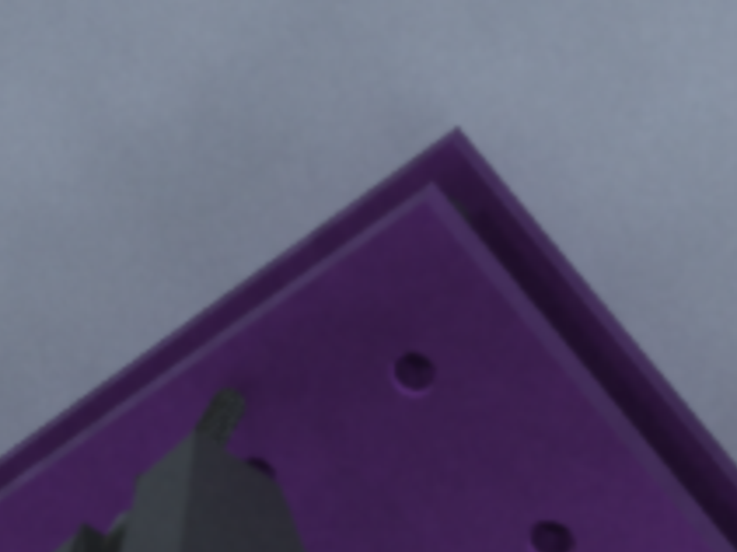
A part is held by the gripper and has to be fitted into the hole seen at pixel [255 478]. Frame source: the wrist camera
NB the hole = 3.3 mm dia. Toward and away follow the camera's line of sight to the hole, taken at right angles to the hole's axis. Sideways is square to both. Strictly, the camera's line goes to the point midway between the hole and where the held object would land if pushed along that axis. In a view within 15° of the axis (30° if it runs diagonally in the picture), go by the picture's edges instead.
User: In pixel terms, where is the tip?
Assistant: (229, 402)
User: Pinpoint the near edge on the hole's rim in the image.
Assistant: (263, 463)
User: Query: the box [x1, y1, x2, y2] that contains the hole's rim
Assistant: [236, 460, 273, 495]
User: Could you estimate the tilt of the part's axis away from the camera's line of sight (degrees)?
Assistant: 30
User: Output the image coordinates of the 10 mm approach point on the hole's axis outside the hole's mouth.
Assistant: (225, 538)
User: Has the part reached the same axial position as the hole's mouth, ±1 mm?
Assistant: Yes
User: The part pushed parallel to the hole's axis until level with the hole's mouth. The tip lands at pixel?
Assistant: (230, 401)
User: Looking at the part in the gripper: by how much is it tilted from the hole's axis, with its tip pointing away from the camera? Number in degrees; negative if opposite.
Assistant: 0
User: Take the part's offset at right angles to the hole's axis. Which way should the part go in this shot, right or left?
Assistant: It should go right.
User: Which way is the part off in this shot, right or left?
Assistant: It's off to the left.
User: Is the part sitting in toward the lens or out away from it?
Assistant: in
